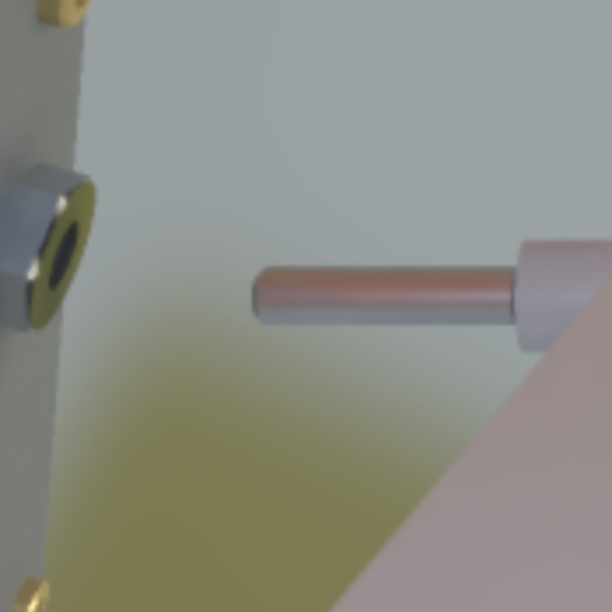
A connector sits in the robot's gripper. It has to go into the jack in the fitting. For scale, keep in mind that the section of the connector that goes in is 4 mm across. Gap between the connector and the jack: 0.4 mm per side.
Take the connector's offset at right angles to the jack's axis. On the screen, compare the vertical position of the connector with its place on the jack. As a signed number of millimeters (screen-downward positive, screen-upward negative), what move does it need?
+0.9 mm
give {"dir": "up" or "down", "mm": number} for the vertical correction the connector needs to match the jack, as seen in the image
{"dir": "down", "mm": 0.9}
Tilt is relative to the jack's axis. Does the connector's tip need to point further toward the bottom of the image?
No
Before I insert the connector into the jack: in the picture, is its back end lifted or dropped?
Lifted
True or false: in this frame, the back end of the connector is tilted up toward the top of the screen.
True
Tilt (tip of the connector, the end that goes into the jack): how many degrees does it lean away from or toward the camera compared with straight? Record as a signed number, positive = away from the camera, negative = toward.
12.5°
